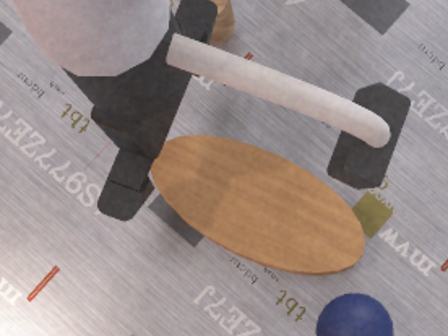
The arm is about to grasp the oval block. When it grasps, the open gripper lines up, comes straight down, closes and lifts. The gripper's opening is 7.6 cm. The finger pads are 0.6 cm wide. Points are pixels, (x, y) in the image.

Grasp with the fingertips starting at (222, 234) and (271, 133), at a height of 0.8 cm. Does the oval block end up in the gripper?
No.
